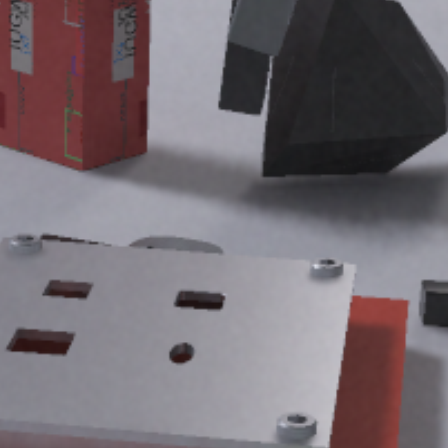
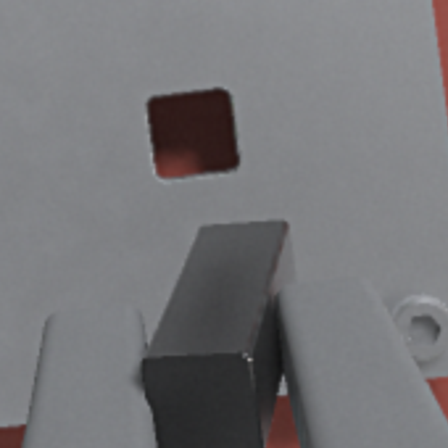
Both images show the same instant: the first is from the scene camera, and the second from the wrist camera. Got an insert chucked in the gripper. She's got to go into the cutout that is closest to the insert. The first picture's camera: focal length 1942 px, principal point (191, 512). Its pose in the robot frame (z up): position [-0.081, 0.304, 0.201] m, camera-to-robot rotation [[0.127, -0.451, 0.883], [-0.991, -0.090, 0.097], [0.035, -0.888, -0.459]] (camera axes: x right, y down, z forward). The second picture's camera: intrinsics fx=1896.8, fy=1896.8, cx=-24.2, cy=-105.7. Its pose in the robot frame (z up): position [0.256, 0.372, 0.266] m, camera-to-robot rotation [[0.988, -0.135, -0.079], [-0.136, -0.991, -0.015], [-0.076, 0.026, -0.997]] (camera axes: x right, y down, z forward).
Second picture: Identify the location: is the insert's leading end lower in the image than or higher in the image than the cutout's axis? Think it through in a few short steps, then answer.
Tip at (248, 266), cutout at (193, 134)
Gap along the axis ≈ 37.0 mm
Pushed straight in, it lands at (224, 187)
Its miss has a component of 51.9 px toward the bottom of the picture
Scale that way ≈ 9.61 px/mm
Offset = 51.9 / 9.61 = 5.4 mm
So: Lower
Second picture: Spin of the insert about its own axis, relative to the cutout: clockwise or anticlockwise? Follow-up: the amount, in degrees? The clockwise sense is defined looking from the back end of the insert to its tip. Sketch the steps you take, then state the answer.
Across its tip, its midline runs from (202, 269) to (295, 263)
Matched to the cutout, that would run from (202, 269) to (295, 263)
So it's rolled about 0°
So: 0 deg
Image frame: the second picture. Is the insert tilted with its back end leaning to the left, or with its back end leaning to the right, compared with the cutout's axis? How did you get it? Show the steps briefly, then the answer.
Tip at (248, 266)
20 mm back along its center line: (218, 358)
If it were straight, that would be at (266, 326)
The difference has a component of 47.7 px to the left
At about 13.65 px/mm, that's 47.7 / 13.65 = 3.5 mm
Its back end leans asin(3.5 / 20) = 10° that way, so its tip points to the right
So: Left
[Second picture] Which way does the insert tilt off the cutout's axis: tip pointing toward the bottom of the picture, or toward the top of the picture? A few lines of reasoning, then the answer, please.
Tip at (248, 266)
20 mm back along its center line: (218, 358)
If it were straight, that would be at (266, 326)
The difference has a component of 34.3 px toward the bottom of the picture
At about 13.46 px/mm, that's 34.3 / 13.46 = 2.5 mm
Its back end leans asin(2.5 / 20) = 7° that way, so its tip points toward the top of the picture
So: Up
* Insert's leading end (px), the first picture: (241, 103)
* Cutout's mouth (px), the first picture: (200, 299)
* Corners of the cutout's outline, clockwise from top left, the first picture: (179, 289), (226, 293), (221, 310), (173, 306)
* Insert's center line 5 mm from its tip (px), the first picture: (245, 77)
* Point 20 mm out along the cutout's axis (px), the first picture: (204, 196)
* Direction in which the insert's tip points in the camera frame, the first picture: [-0.11, 0.77, 0.63]
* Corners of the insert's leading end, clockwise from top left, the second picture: (196, 225), (288, 218), (301, 307), (209, 313)
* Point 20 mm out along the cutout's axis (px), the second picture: (201, 167)
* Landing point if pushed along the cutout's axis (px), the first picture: (232, 297)
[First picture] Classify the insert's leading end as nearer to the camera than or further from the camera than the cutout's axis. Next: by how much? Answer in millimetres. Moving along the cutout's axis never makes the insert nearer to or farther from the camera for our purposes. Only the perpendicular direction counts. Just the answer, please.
Further, 1.9 mm
